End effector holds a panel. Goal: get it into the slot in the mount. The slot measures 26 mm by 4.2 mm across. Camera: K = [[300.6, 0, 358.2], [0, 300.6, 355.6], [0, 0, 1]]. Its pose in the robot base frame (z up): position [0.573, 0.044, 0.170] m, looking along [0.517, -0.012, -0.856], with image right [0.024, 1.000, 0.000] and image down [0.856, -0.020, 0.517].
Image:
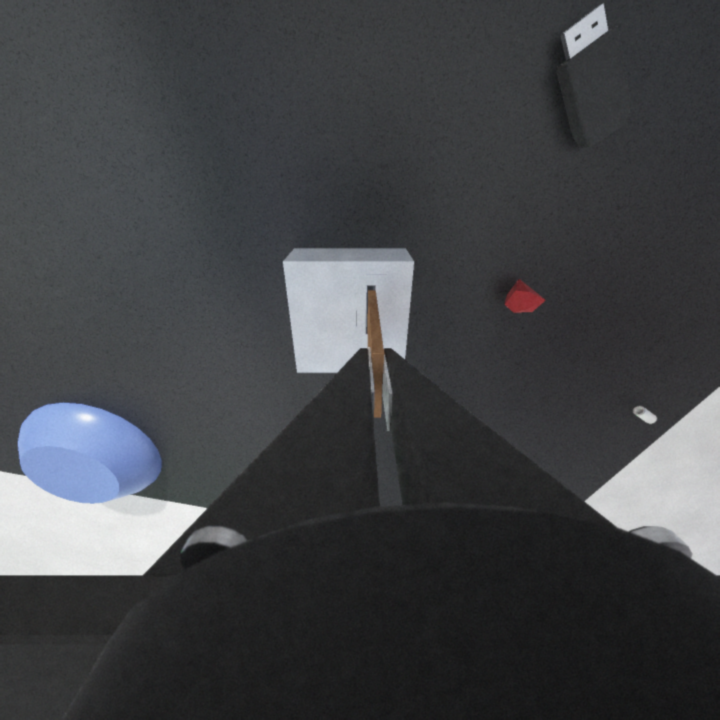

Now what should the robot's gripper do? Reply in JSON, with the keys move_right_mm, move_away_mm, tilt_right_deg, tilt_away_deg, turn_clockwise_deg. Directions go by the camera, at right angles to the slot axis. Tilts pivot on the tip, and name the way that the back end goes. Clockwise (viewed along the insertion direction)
{"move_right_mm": -0.2, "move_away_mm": 0.2, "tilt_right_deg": 0, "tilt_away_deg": 0, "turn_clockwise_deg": 0}

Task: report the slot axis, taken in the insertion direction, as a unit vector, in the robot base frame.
[0.00, 0.00, -1.00]

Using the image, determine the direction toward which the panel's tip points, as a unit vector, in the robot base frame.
[0.01, 0.01, -1.00]

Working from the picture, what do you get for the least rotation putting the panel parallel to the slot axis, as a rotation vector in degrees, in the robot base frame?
[0, 0, 0]
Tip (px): (371, 315)
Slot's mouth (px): (370, 311)
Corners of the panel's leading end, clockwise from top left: (368, 290), (375, 290), (374, 339), (367, 339)
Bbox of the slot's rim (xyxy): [366, 285, 375, 334]
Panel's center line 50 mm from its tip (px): (375, 373)
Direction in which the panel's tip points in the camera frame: [0.01, -0.51, 0.86]
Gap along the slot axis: 0.61 cm
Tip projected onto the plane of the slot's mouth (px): (370, 310)
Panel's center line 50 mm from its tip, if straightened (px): (376, 374)
